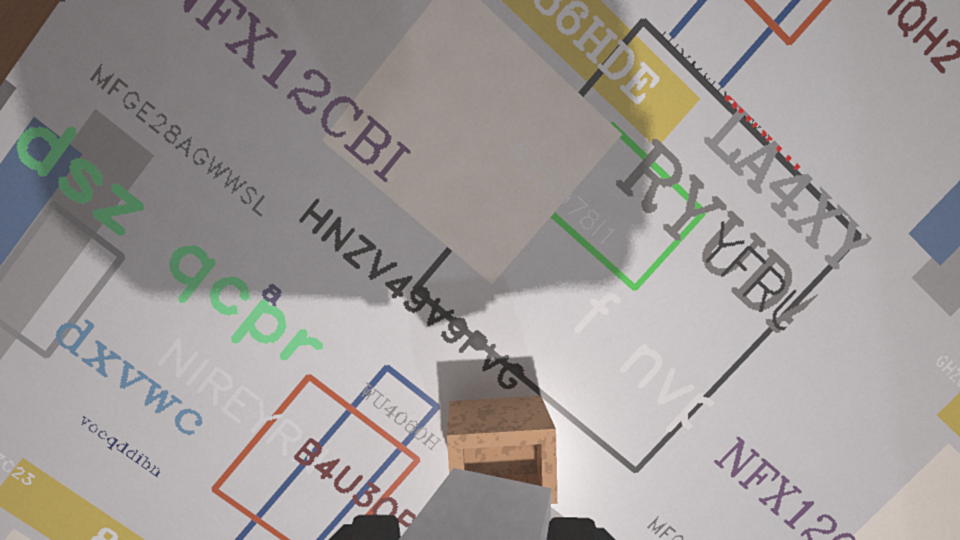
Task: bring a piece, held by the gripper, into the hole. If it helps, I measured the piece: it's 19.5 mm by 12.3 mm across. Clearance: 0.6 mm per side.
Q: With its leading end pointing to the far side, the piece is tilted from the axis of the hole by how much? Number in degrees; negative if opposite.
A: +11

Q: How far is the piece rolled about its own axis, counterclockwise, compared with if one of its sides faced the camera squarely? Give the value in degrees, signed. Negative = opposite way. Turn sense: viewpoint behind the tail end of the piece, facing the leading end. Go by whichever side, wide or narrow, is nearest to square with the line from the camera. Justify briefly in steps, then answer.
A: Across its leading end, its midline runs from (459, 496) to (546, 517)
Square to the camera, that would run from (462, 482) to (542, 532)
So it's rolled about 21° counterclockwise
So: +21

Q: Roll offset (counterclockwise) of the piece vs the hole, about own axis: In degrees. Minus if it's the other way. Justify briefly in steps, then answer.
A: Across its leading end, its midline runs from (459, 496) to (546, 517)
Matched to the hole, that would run from (459, 499) to (546, 514)
So it's rolled about 3° clockwise
So: -3

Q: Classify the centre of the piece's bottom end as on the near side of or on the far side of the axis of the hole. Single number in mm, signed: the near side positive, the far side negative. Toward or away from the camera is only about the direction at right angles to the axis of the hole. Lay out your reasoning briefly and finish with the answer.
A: Leading end at (500, 506), hole at (503, 470)
Gap along the axis ≈ 25.4 mm
Pushed straight in, it lands at (491, 434)
Its miss has a component of 37.1 px to the near side
Scale that way ≈ 3.52 px/mm
Offset = 37.1 / 3.52 = 10.5 mm
So: +10.5

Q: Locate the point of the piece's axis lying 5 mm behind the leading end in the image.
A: (494, 522)

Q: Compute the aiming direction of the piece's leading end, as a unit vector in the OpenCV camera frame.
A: [0.32, 0.01, 0.95]

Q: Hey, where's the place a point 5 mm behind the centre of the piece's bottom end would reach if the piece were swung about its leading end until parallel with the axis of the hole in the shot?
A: (503, 527)

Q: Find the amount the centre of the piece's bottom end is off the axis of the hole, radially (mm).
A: 10.7
